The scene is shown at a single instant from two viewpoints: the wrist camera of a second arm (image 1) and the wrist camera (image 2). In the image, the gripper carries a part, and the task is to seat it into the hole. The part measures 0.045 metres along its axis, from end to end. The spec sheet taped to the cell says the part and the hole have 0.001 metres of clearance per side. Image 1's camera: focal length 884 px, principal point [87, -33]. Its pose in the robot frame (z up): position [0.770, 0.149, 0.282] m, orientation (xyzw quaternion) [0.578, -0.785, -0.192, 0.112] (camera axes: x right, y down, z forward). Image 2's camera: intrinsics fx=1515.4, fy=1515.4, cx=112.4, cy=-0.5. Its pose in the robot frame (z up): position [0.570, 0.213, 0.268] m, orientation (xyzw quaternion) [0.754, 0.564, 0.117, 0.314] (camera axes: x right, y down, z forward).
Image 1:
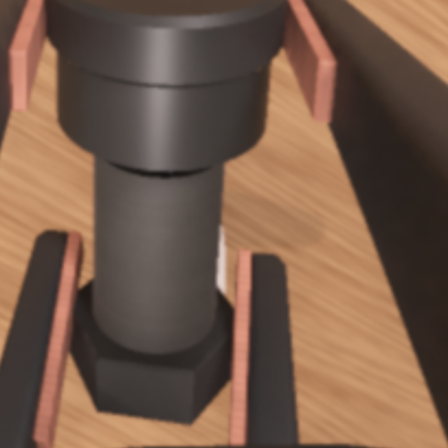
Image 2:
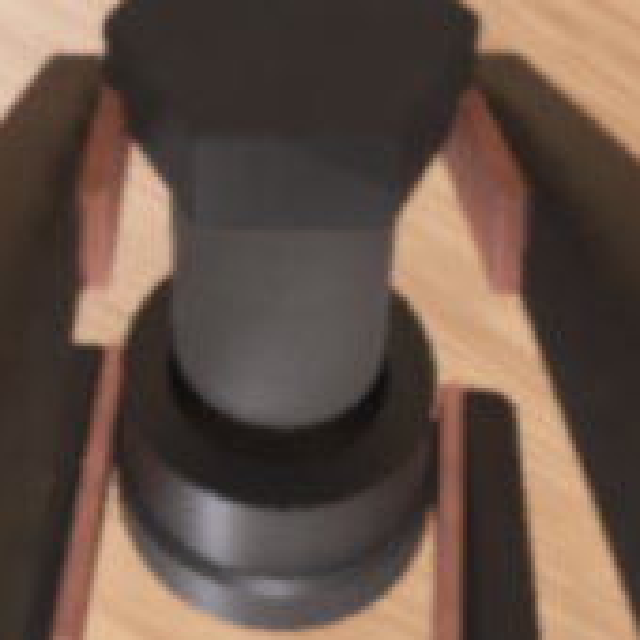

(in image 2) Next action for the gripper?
It's lined up and straight, so push it straight in.
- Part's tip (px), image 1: [159, 141]
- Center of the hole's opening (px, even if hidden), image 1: [160, 112]
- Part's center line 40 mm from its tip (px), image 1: [152, 336]
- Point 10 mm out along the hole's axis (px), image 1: [158, 166]
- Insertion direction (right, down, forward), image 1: [0.00, -0.94, -0.35]
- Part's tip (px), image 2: [278, 335]
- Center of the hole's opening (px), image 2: [277, 364]
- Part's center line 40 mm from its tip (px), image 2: [288, 59]
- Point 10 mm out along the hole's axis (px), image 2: [279, 308]
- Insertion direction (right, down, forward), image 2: [0.05, 0.73, 0.68]
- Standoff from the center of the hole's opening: 5.3 mm
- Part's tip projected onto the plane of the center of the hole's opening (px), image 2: [277, 364]
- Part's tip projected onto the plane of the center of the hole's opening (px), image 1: [160, 112]
